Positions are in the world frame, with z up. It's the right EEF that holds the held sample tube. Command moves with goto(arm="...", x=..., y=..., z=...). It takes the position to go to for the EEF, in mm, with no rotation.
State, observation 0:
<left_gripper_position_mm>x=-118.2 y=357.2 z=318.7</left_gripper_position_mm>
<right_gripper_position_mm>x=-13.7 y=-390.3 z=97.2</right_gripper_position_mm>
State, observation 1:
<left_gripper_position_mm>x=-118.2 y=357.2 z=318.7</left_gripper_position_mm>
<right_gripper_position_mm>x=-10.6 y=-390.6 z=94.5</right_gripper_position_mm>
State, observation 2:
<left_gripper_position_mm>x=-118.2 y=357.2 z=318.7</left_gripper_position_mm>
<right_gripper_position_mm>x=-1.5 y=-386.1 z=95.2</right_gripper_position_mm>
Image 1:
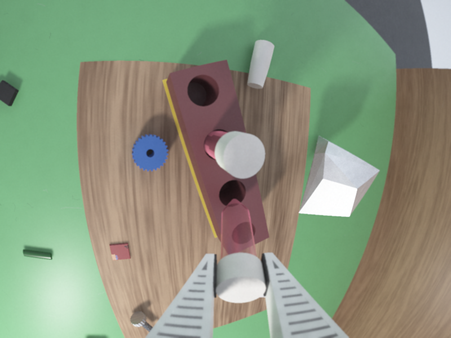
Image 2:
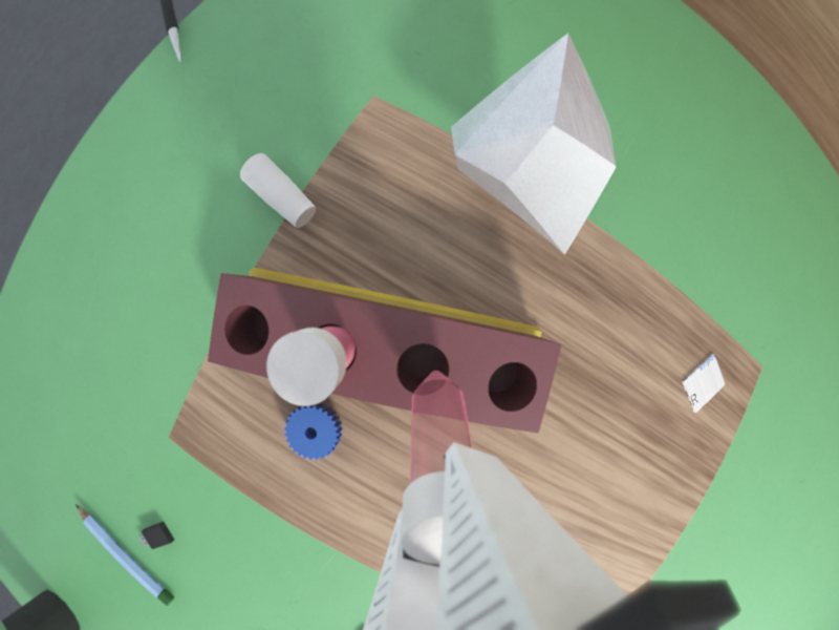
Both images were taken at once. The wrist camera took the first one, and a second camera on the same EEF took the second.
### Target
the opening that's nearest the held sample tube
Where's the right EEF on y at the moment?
-386.1
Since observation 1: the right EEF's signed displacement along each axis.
x=9.1 y=4.5 z=0.7
